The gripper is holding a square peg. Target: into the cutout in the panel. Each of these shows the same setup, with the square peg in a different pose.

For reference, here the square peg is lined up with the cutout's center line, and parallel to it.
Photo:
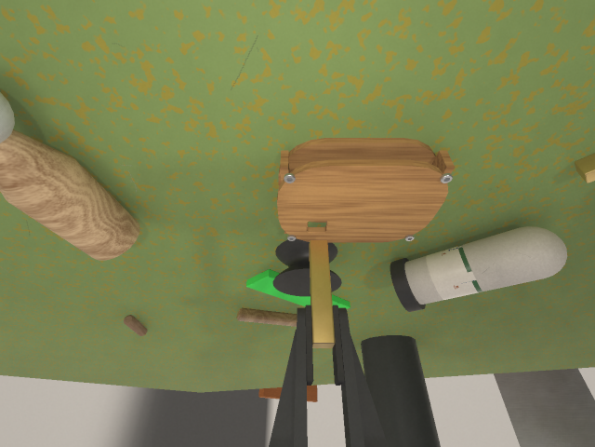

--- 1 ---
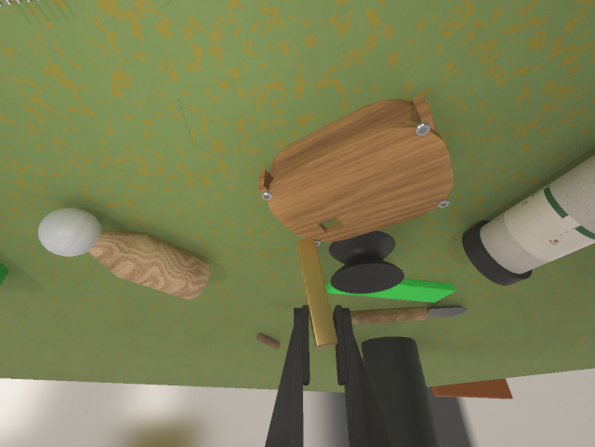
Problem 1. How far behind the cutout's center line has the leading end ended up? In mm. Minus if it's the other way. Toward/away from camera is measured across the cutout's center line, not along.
0.1
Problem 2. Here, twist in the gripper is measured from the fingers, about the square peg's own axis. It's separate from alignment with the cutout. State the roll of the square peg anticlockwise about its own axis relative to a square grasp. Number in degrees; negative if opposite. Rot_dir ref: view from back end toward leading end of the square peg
0
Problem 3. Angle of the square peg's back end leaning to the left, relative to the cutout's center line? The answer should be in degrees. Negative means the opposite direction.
-9
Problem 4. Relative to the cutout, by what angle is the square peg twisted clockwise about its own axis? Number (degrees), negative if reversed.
31
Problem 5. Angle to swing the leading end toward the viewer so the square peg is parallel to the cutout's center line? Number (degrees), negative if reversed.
-5
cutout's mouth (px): (331, 226)
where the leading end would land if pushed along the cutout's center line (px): (304, 227)
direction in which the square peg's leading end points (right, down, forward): [-0.17, -0.84, 0.51]

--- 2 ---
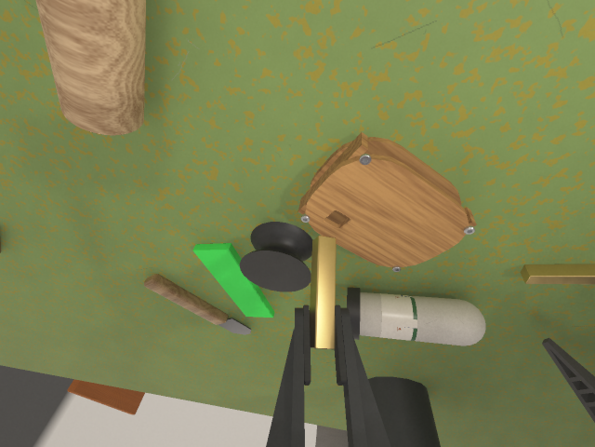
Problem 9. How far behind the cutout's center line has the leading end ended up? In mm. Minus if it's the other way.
-2.0
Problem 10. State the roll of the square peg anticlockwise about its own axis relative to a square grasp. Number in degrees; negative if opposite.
-17
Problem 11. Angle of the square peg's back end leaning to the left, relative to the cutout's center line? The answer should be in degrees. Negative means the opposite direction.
-4
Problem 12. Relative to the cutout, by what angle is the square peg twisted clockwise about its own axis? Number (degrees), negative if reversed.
-12
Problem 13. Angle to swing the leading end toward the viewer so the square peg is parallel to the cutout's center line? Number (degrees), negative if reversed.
-22
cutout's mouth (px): (337, 220)
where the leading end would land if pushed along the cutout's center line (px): (326, 216)
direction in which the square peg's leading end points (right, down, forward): [0.06, -0.93, 0.36]

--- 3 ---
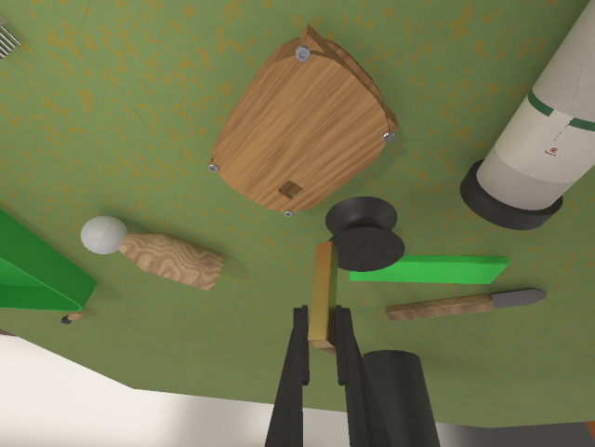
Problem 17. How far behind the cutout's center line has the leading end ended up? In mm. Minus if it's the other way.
16.1
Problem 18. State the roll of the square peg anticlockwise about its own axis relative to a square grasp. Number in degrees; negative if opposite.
28
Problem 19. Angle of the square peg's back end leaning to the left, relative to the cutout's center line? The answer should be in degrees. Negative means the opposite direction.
3
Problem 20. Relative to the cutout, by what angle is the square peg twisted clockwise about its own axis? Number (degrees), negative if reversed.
22
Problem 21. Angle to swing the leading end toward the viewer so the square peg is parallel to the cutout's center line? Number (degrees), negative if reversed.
0
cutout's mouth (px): (291, 191)
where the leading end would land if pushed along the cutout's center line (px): (327, 217)
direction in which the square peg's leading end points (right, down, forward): [0.12, -0.76, 0.63]

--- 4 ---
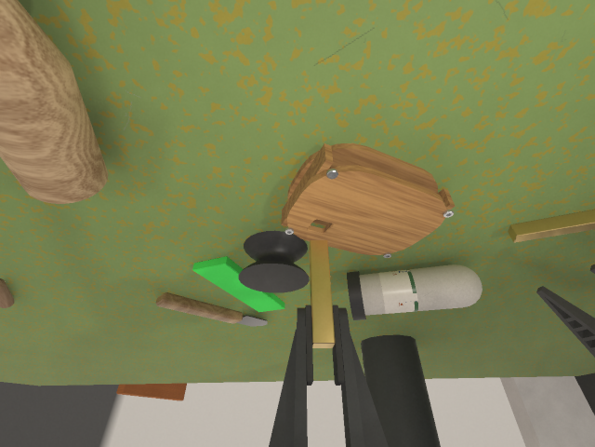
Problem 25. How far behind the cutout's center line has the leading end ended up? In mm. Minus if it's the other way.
-0.4
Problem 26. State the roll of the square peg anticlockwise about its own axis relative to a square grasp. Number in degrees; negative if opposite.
0
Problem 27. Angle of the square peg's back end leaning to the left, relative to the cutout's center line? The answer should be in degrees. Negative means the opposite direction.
0
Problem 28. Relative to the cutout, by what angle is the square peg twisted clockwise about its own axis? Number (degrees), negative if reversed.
-24
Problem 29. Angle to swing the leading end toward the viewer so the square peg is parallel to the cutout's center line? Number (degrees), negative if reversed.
0
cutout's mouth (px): (319, 227)
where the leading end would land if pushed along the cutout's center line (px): (317, 226)
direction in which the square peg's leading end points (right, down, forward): [0.00, -0.81, 0.58]

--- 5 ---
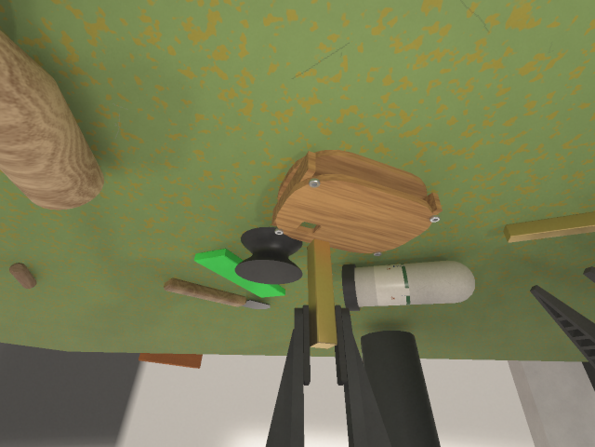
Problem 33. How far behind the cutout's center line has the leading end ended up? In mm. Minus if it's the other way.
-4.1
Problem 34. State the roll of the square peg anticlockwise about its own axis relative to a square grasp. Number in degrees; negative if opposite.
-22
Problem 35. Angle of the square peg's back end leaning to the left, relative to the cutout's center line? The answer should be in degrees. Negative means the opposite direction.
-2
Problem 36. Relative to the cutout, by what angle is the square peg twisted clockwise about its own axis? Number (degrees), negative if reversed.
0
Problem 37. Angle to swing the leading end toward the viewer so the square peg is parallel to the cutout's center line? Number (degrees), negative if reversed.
5
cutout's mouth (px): (308, 228)
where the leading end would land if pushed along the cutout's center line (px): (318, 224)
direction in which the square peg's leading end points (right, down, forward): [0.00, -0.81, 0.58]

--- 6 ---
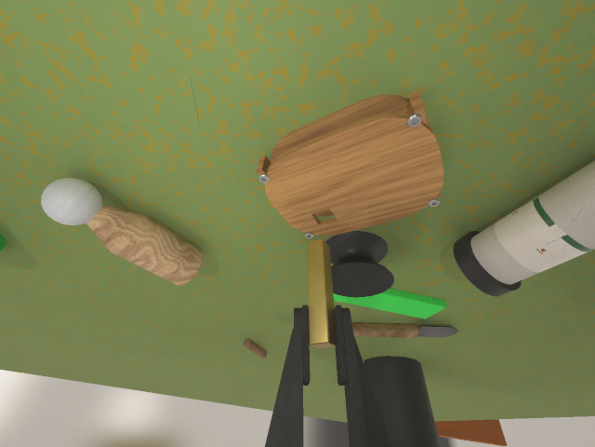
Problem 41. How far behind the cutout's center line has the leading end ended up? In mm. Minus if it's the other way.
3.7
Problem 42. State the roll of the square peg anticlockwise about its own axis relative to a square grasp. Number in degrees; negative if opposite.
30
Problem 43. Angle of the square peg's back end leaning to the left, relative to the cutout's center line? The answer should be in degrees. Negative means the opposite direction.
-4
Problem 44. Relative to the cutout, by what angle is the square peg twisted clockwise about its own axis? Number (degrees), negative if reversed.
-1
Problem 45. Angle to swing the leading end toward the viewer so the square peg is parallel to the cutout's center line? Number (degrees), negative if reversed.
-4
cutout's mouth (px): (324, 218)
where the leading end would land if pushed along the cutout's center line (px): (319, 223)
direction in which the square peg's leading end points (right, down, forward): [0.00, -0.81, 0.58]
